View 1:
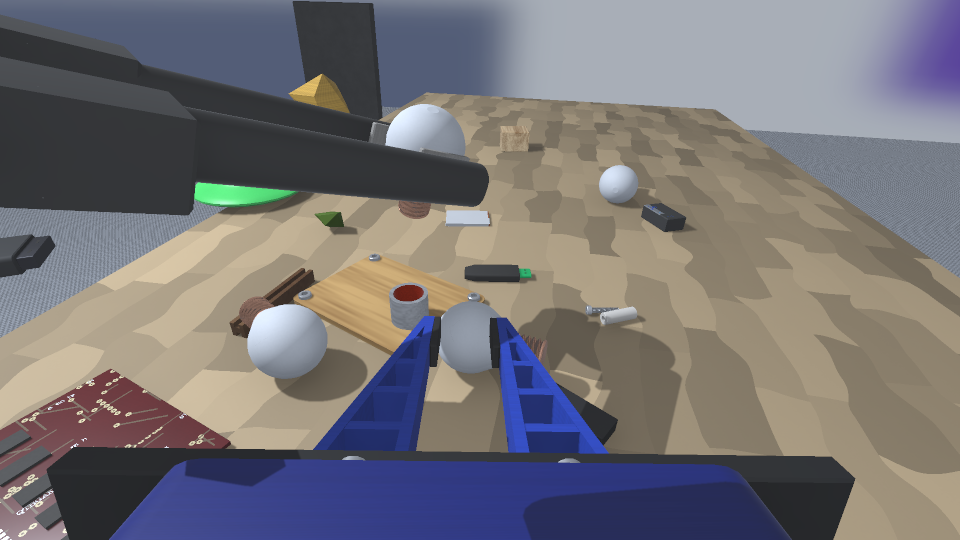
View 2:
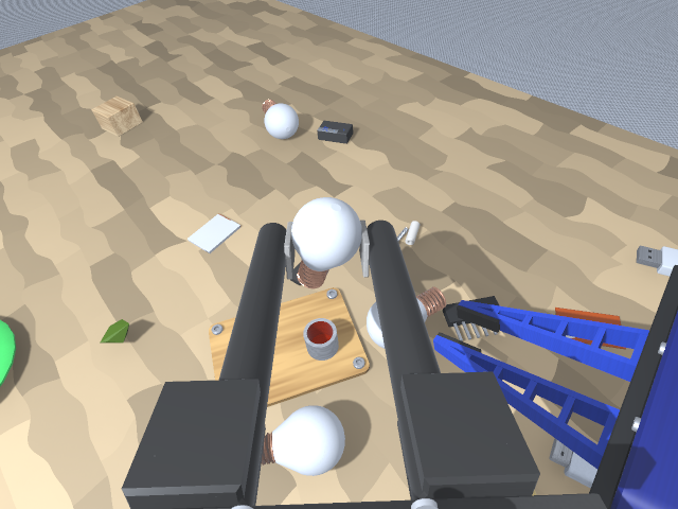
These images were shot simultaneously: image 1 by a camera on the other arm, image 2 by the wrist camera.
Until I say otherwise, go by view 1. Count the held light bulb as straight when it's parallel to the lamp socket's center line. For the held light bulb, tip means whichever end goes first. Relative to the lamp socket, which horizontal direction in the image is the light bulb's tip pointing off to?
Left

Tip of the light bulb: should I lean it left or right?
Right.

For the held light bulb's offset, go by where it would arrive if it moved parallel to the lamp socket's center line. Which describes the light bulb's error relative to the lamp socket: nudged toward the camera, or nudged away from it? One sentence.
It's nudged away from the camera.

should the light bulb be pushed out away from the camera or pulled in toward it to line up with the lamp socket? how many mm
pulled in toward the camera, 2.7 mm

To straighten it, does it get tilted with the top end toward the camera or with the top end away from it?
Top away

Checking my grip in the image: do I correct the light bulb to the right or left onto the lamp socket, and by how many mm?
Left, 4.6 mm

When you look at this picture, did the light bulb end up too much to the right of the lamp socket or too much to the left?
right

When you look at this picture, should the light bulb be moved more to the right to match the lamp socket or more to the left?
left
